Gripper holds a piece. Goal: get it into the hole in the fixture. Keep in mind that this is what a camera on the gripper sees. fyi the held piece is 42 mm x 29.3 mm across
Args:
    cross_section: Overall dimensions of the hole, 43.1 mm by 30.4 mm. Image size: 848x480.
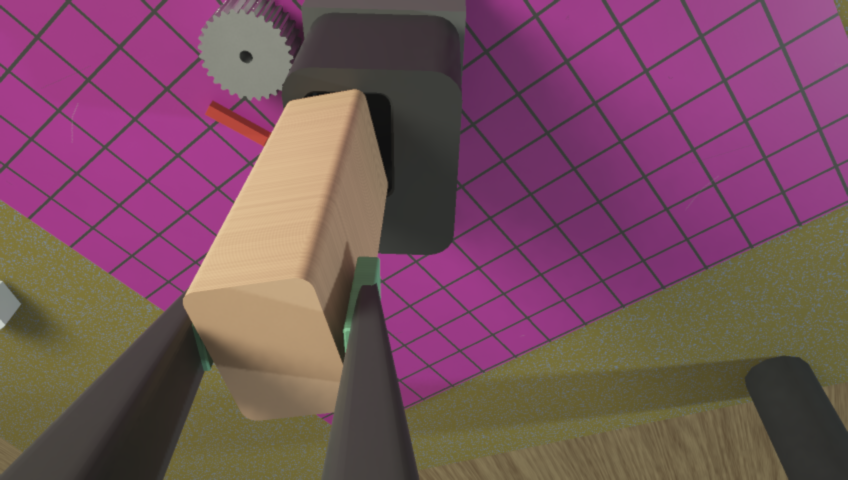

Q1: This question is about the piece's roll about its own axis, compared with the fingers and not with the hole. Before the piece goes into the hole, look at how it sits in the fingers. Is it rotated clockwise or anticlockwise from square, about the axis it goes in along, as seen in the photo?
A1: It's rotated anticlockwise from square.

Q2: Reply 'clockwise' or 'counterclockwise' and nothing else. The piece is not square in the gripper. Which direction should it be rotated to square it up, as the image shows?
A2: clockwise

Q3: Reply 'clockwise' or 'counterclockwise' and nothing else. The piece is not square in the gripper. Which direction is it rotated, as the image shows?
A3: counterclockwise

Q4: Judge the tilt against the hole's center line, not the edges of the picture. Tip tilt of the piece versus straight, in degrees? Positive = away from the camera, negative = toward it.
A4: +4°

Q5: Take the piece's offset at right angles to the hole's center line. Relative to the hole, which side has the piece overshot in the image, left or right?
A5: Left

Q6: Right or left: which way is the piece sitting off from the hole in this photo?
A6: left

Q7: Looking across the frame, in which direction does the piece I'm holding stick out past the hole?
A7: To the left.

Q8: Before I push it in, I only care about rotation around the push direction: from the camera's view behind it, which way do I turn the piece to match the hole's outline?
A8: Clockwise

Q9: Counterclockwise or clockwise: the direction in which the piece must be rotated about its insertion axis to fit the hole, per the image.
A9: clockwise
